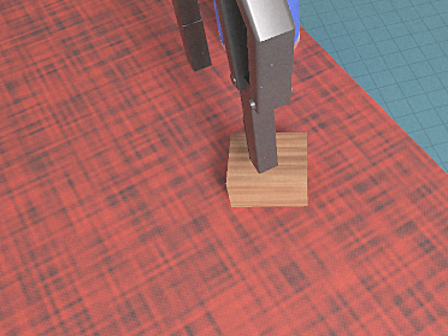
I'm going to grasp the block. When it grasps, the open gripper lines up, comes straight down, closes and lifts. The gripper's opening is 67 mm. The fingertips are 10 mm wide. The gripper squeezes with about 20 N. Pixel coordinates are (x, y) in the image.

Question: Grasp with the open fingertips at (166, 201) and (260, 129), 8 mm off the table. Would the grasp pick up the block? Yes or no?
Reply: No
